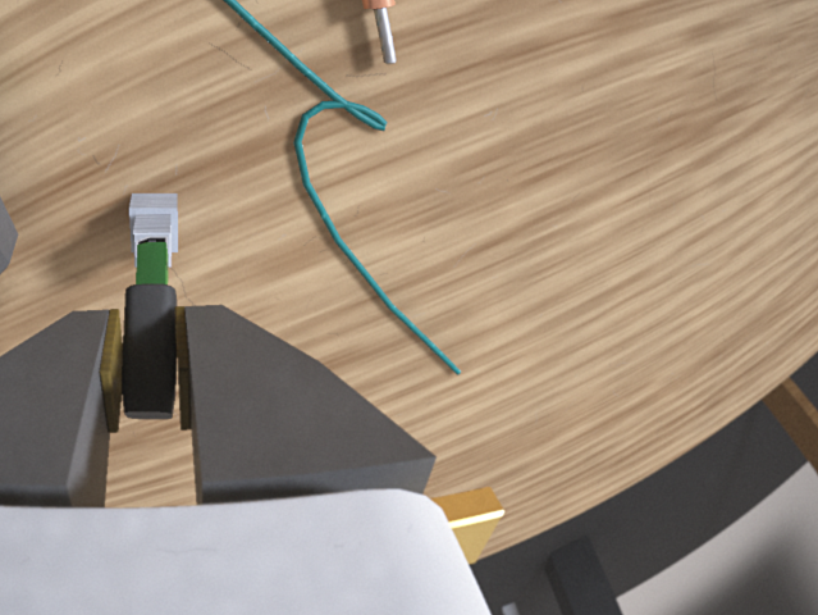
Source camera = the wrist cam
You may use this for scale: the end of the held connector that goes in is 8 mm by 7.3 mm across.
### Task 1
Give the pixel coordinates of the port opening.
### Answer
(152, 251)
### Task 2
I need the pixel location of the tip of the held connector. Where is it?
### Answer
(152, 249)
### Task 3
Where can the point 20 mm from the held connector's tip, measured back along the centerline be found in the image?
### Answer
(150, 324)
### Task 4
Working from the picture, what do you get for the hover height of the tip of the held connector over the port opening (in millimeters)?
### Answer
19
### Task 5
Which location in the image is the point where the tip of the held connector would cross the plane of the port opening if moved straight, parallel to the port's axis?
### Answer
(155, 216)
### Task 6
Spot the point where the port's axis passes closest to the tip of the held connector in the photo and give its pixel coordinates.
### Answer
(149, 286)
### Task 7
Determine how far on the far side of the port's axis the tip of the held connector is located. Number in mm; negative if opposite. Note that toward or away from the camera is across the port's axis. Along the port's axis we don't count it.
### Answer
-11
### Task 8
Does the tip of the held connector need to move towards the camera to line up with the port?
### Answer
no
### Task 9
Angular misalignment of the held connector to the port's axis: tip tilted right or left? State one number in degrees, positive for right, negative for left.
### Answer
-3
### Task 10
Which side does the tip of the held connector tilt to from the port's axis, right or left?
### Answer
left
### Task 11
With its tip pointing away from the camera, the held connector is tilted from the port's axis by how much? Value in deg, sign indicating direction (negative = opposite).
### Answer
-34
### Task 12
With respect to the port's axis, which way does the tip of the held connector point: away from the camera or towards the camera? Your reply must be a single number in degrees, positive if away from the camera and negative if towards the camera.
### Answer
-34
